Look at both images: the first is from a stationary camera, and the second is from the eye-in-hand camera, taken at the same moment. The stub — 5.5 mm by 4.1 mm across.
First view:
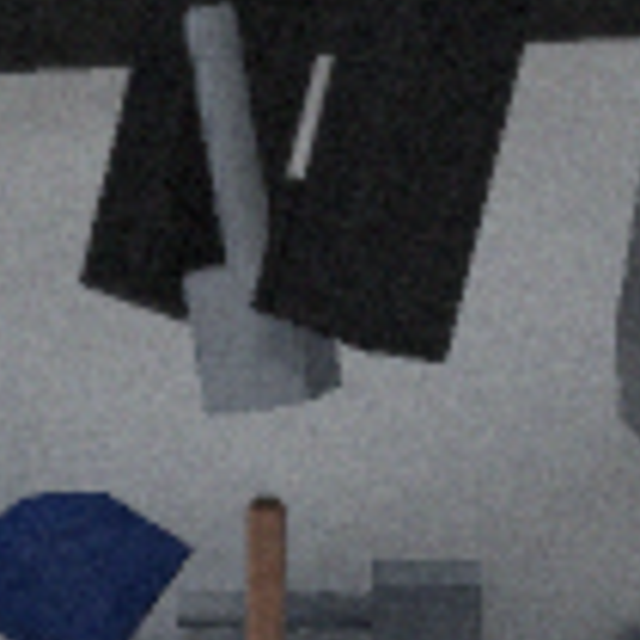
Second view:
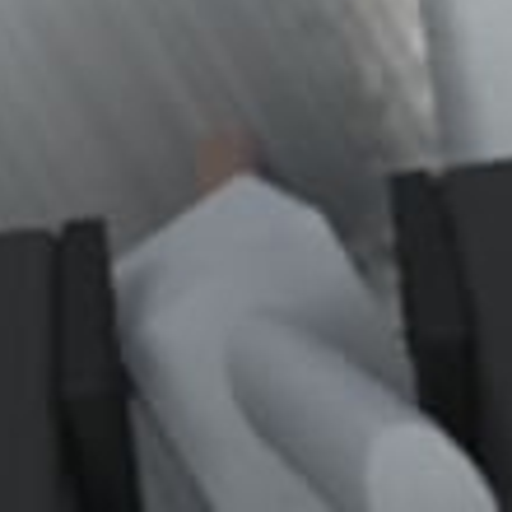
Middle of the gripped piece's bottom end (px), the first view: (275, 401)
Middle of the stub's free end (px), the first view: (265, 497)
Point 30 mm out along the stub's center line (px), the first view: (266, 236)
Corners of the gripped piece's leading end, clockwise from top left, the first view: (204, 418), (243, 401), (345, 385), (309, 402)
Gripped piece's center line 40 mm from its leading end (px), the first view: (215, 50)
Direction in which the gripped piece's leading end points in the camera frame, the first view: [0.18, 0.96, 0.19]
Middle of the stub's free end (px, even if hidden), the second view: (236, 277)
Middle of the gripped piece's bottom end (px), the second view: (222, 331)
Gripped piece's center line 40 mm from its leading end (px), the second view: (405, 489)
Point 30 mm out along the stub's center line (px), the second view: (248, 410)
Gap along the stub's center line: 11.2 mm
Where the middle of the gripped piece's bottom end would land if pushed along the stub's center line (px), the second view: (219, 287)
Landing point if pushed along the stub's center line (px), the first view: (275, 498)
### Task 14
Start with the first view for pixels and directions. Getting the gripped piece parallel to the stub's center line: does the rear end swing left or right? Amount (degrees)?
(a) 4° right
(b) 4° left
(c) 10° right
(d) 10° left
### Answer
c
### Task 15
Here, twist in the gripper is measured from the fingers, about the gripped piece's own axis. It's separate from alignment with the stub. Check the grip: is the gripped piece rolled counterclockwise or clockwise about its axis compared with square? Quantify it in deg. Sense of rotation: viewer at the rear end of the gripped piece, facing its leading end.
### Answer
Counterclockwise, 25°
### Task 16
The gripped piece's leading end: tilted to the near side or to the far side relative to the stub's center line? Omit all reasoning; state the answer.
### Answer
Near side
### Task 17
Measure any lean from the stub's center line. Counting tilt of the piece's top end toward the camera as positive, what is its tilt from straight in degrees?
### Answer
-6°
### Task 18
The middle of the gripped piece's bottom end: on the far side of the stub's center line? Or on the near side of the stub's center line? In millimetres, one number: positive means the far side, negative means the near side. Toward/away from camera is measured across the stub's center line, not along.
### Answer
-0.4
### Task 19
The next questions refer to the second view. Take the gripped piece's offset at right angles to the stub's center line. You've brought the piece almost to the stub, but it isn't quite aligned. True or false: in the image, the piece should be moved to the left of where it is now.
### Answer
False
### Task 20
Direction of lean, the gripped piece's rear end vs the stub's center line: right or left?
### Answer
Right
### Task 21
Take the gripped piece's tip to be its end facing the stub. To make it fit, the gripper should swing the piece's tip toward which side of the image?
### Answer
Right
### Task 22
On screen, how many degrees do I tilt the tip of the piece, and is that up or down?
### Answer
4°, up
